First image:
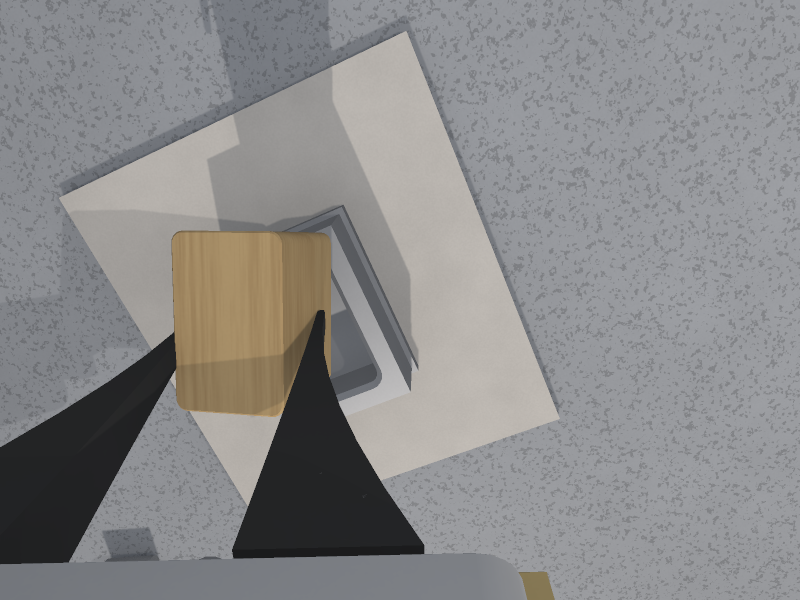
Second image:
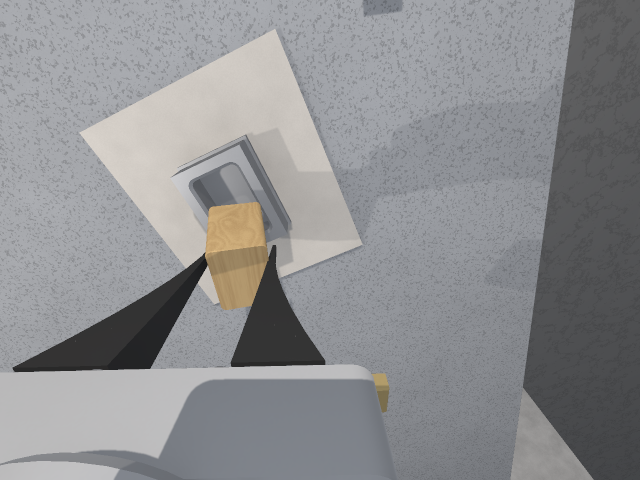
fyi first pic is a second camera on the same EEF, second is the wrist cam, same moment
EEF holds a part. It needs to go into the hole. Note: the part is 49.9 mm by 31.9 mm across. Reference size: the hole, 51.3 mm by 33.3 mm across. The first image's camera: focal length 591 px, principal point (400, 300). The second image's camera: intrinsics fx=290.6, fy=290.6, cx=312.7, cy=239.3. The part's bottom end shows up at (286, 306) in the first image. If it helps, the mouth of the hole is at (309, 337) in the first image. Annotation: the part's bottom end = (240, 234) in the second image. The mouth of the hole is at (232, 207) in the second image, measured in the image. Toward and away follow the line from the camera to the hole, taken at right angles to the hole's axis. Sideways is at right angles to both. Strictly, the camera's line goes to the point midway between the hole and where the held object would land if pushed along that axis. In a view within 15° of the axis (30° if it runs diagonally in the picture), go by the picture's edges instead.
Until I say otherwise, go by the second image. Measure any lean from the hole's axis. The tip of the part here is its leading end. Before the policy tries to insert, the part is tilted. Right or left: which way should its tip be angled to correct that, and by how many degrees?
Right, 14 degrees
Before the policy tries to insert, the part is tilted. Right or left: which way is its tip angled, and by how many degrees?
Left, 14 degrees
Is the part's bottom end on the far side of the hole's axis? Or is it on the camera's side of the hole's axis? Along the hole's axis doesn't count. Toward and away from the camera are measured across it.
far side
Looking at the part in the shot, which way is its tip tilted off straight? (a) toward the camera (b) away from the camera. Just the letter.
a
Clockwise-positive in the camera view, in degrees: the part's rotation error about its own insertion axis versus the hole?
22°
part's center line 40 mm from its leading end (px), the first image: (229, 323)
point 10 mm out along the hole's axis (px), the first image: (304, 348)
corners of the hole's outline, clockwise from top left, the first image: (235, 292), (319, 257), (380, 380), (300, 410)
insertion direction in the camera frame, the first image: [0.04, -0.33, 0.94]
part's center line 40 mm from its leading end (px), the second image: (242, 278)
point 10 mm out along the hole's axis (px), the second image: (229, 213)
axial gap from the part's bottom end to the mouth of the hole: 10.2 mm
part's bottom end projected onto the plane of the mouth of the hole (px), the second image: (242, 228)
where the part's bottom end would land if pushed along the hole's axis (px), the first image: (292, 296)
